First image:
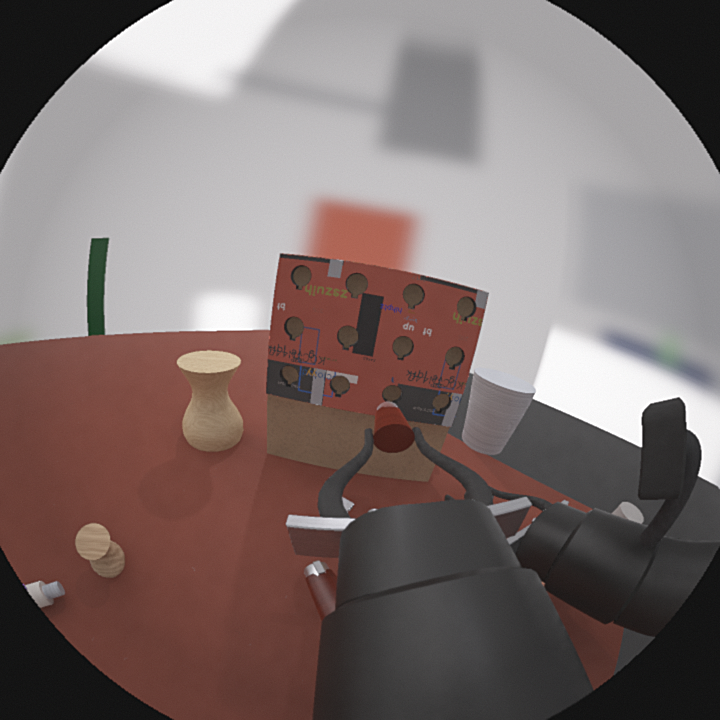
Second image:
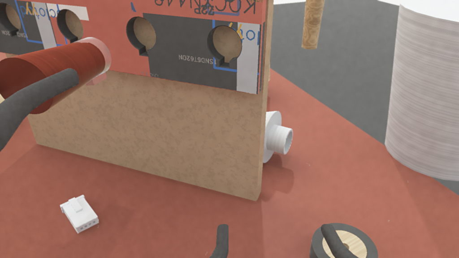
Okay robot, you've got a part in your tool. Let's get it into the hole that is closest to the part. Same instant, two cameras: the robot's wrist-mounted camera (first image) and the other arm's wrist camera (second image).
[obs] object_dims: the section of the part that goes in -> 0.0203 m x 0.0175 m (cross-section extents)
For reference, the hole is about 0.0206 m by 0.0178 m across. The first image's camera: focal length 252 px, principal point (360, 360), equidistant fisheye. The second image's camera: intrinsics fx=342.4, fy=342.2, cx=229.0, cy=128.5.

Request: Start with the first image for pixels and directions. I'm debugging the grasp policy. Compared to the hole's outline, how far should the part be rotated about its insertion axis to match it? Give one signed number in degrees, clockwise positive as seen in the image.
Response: 10°
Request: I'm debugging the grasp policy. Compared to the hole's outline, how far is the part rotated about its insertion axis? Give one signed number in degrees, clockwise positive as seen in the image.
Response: -10°
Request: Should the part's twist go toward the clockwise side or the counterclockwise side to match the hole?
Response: clockwise
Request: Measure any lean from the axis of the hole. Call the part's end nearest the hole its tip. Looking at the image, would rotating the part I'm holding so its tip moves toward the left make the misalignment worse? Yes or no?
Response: Yes
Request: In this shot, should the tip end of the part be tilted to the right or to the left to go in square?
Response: It should be tilted to the right.
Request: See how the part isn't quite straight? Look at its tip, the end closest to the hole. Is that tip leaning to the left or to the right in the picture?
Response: Left
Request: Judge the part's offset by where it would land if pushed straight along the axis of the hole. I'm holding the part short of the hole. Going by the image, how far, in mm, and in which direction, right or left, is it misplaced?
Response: 6 mm, left
